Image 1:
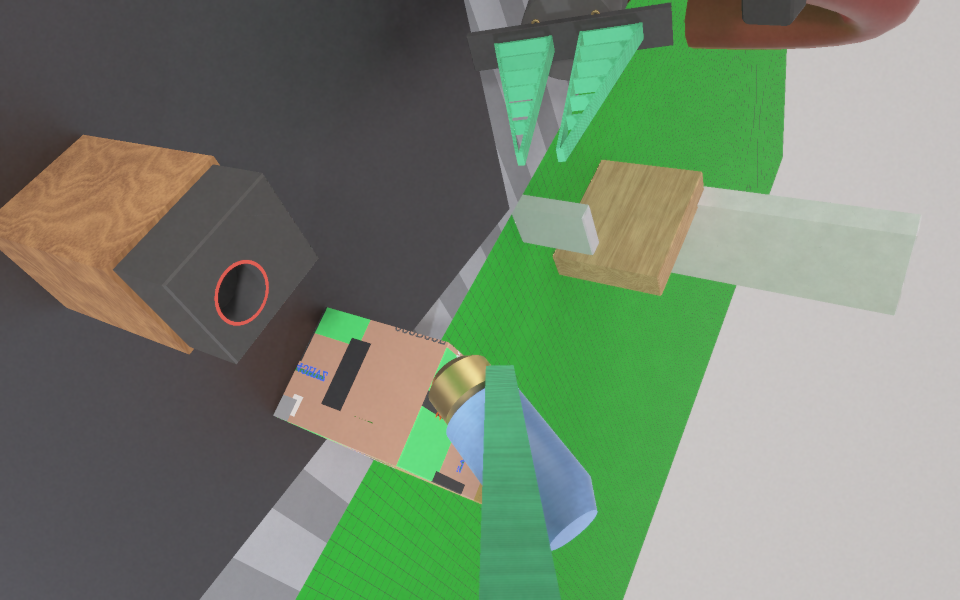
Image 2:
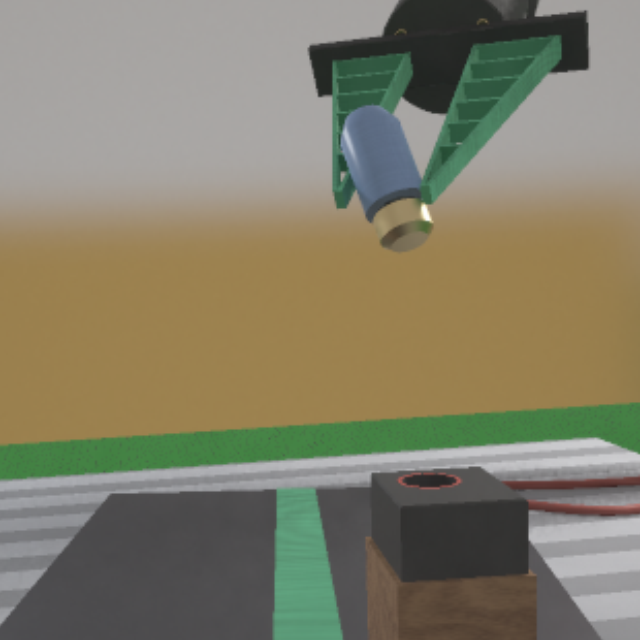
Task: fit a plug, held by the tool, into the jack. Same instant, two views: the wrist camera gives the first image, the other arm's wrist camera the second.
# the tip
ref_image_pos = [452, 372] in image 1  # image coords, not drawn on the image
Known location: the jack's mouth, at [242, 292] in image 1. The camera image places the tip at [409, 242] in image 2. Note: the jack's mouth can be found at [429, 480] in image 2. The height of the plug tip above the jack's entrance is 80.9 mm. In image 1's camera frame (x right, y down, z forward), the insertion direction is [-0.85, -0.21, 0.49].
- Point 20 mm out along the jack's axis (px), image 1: [287, 306]
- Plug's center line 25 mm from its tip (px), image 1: [507, 444]
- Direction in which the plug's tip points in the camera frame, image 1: [-0.56, -0.65, 0.51]
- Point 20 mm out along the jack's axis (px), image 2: [428, 422]
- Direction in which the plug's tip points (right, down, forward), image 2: [0.26, 0.90, -0.35]
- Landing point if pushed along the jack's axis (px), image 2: [414, 479]
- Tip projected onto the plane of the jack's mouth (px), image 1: [245, 308]
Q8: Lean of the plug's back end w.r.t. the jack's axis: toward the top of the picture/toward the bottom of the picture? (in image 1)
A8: Down
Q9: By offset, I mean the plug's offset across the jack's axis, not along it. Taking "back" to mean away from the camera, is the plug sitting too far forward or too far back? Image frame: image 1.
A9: too far back
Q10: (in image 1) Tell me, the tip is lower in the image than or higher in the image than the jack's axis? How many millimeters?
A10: 4.4 mm lower
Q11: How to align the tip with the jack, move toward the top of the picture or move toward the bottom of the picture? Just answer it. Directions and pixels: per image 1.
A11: Up
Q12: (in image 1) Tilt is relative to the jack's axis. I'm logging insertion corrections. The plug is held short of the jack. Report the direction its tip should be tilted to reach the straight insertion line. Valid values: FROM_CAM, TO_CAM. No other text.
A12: TO_CAM
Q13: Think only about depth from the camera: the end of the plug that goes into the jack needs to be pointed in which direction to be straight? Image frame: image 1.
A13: Toward the camera
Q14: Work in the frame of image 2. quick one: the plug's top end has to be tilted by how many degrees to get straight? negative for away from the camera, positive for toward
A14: +26°
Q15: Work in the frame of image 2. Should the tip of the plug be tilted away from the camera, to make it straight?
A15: Yes
